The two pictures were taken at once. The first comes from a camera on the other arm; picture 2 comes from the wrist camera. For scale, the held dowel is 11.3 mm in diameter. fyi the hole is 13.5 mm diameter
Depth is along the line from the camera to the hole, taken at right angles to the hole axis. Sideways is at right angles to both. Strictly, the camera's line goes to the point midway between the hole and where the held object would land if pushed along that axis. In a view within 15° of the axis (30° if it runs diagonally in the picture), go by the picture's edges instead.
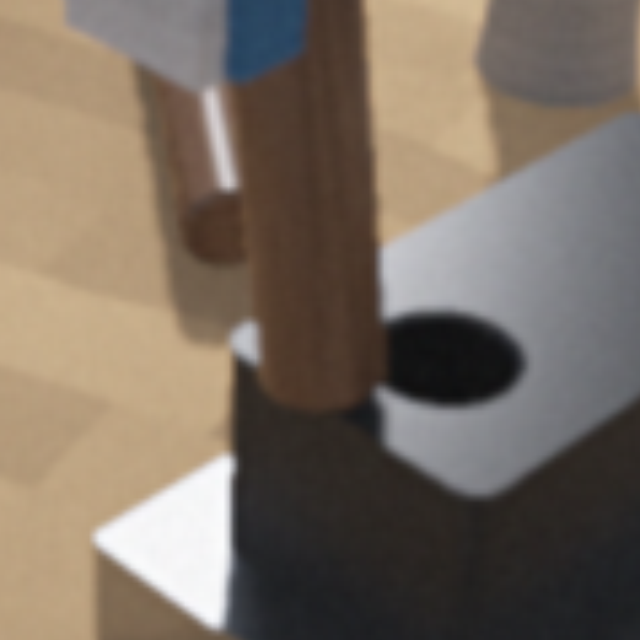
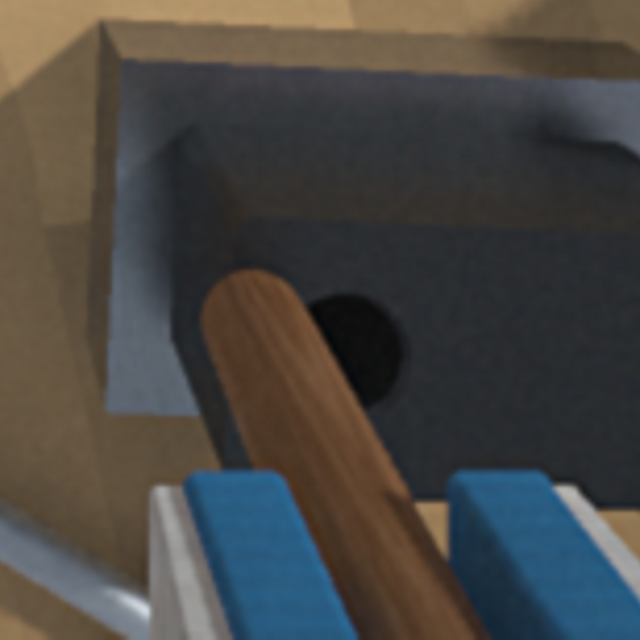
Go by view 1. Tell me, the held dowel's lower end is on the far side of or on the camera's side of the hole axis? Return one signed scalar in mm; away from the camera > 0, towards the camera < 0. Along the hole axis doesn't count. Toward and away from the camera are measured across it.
-5.5

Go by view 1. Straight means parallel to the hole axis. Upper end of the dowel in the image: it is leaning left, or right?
left
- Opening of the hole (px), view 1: [443, 357]
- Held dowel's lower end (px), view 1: [324, 379]
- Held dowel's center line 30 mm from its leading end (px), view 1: [300, 82]
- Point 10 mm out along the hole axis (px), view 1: [452, 265]
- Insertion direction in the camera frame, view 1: [-0.05, 0.78, 0.63]
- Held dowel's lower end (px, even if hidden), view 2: [251, 319]
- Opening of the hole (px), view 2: [345, 359]
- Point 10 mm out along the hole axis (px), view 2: [385, 422]
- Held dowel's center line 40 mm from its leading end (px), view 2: [382, 600]
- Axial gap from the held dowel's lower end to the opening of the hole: 0.7 mm
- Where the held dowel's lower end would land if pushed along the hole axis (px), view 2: [249, 315]
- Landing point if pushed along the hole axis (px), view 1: [324, 385]
